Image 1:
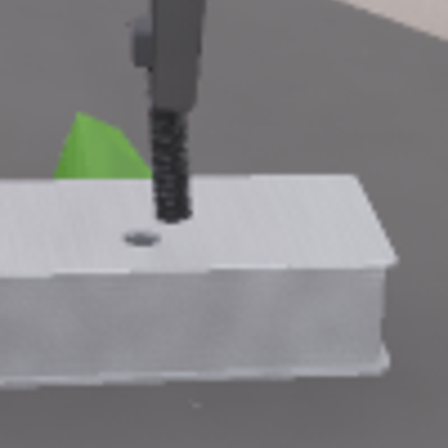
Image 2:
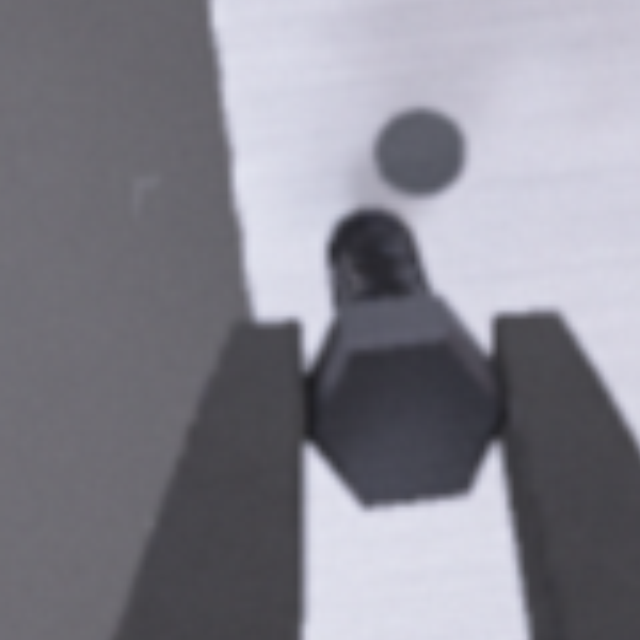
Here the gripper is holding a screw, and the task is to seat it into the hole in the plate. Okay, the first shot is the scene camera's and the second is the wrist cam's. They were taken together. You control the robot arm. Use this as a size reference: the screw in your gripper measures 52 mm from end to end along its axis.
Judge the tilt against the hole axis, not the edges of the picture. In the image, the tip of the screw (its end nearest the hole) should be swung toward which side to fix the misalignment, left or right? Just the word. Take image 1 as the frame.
left
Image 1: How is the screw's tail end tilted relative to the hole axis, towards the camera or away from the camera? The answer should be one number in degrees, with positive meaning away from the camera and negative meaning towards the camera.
1
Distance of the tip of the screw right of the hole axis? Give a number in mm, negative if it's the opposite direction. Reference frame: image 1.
8.0
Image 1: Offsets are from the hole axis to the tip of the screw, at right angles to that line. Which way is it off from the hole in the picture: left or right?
Right
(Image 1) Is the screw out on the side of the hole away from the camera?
No
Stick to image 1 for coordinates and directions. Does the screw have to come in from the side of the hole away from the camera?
No
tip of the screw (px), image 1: (173, 217)
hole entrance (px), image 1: (141, 238)
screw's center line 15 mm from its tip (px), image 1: (169, 161)
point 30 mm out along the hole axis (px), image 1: (143, 127)
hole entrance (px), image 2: (420, 154)
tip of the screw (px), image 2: (371, 250)
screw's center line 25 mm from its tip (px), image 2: (386, 323)
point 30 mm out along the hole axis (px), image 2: (436, 251)
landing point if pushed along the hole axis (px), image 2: (369, 223)
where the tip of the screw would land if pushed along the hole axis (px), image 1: (172, 247)
